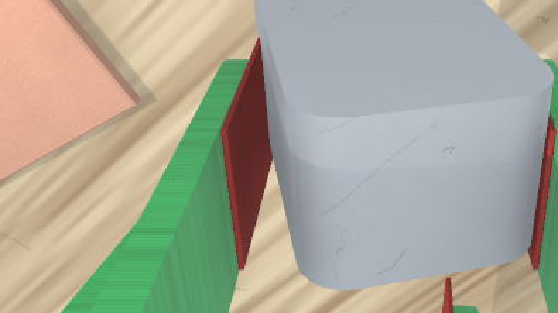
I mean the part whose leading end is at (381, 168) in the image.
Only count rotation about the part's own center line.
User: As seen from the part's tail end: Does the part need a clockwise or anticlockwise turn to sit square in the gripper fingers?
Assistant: clockwise
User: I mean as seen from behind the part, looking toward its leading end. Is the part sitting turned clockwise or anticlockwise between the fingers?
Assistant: anticlockwise
